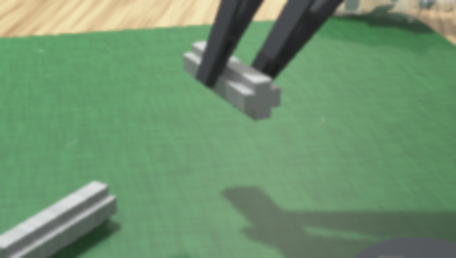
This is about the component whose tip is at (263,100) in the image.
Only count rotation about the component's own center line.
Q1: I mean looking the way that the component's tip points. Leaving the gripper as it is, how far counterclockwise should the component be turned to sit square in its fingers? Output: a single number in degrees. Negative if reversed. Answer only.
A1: 31
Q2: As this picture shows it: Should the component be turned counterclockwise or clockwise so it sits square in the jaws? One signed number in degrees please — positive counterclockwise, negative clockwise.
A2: -31
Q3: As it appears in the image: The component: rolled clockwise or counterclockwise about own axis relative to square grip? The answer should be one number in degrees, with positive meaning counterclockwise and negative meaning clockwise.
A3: 31
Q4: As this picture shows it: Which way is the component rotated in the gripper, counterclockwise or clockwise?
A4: Counterclockwise
